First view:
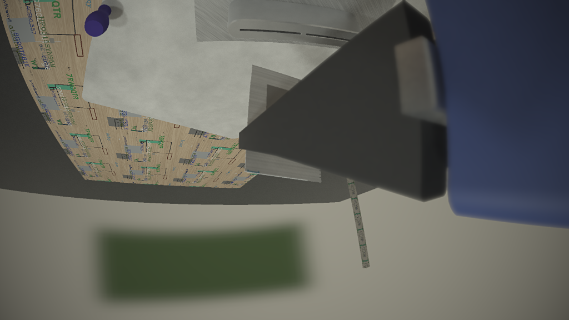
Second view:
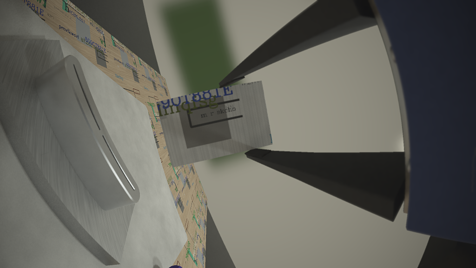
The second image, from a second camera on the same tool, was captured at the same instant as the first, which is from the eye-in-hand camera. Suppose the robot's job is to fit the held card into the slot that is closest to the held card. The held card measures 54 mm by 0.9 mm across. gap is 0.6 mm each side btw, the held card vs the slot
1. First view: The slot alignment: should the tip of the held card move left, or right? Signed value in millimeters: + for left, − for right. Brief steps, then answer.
Leading end at (283, 74), slot at (271, 31)
Gap along the axis ≈ 45.2 mm
Pushed straight in, it lands at (277, 38)
Its miss has a component of 4.8 px right
Scale that way ≈ 1.12 px/mm
Offset = 4.8 / 1.12 = 4.3 mm
Answer: 4.3
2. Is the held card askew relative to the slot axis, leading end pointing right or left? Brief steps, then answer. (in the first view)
Leading end at (283, 74)
50 mm back along its center line: (284, 127)
If it were straight, that would be at (293, 128)
The difference has a component of 8.0 px left
At about 1.44 px/mm, that's 8.0 / 1.44 = 5.6 mm
Its tail end leans asin(5.6 / 50) = 6° that way, so its leading end points right
Answer: Right
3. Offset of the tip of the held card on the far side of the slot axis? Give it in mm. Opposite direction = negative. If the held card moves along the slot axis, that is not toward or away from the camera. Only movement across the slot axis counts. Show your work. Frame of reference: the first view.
The first view: leading end at (283, 74), slot at (271, 31)
The second view: leading end at (163, 135), slot at (118, 164)
Let g be the gap along the axis, d the offset away from the first view's camera, and s the offset to the right in the first view
s ≈ 4.3 mm
In the first view it looks 36.0 mm out along the axis: 0.62 g + 0.78 d - 0.01 s = 36.0
In the second view it looks 41.7 mm out along the axis: 0.87 g + 0.38 d - 0.32 s = 41.7
Solving: g = 44.9 mm, d = 10.5 mm
Answer: 10.5
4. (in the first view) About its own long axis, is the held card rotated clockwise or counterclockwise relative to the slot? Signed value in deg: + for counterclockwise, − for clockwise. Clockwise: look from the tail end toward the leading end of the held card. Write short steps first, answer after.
Across its leading end, its midline runs from (253, 65) to (311, 83)
Matched to the slot, that would run from (251, 70) to (314, 78)
So it's rolled about 14° clockwise
Answer: -14
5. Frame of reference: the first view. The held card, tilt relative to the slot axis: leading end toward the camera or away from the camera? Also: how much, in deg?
Away, 2°
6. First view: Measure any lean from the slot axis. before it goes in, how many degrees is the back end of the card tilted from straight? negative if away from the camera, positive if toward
+2°
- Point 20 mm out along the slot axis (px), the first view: (273, 45)
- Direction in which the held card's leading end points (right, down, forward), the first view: [-0.02, -0.93, 0.38]
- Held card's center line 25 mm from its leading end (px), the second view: (193, 128)
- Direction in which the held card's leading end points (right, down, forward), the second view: [-0.97, 0.22, -0.14]
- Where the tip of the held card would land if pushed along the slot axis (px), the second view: (117, 152)
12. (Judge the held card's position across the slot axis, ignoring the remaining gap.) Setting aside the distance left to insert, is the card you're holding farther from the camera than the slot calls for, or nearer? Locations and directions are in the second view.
Farther
